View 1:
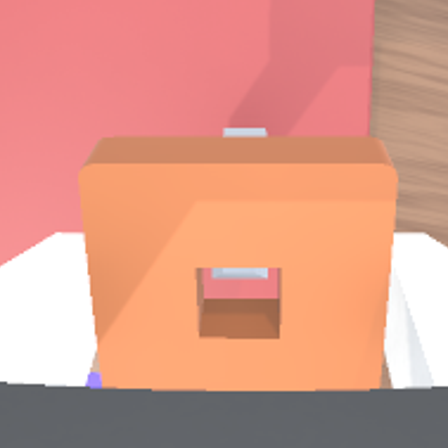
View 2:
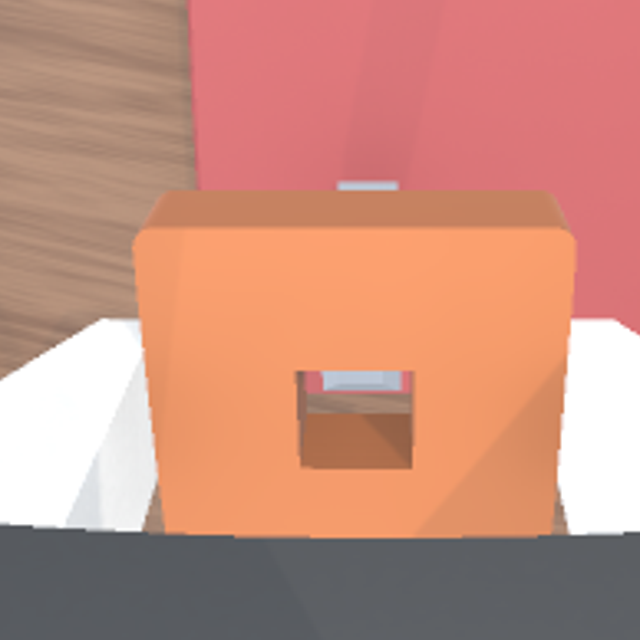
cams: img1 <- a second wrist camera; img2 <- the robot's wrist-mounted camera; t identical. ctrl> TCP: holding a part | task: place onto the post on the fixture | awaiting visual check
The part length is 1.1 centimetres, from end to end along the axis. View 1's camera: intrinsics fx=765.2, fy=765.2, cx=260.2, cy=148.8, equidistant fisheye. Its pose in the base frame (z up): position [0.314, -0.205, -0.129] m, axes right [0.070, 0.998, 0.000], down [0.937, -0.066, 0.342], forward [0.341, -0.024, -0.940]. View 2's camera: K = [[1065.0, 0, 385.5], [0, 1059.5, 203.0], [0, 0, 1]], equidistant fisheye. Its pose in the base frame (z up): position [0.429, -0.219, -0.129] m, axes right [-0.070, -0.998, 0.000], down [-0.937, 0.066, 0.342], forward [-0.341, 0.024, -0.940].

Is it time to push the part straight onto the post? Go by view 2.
Yes. It's lined up and straight, so push it straight on.
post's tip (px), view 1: [239, 259]
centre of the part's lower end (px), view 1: [240, 266]
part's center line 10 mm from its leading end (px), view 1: [239, 299]
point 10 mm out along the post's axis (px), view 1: [237, 291]
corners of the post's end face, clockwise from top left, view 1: [222, 245], [255, 245], [255, 273], [223, 273]
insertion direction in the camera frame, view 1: [0.00, -0.34, 0.94]
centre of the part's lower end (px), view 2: [358, 368]
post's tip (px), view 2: [360, 365]
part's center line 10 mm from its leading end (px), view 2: [355, 415]
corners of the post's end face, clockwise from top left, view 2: [338, 345], [383, 345], [383, 384], [338, 384]
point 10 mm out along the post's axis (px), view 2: [358, 410]
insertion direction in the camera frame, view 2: [0.00, -0.34, 0.94]
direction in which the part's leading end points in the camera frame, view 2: [0.00, -0.34, 0.94]
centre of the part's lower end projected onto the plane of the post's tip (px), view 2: [358, 362]
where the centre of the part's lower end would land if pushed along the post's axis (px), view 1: [240, 261]
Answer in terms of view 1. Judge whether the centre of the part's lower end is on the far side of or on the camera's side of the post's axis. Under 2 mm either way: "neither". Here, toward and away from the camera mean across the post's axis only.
neither
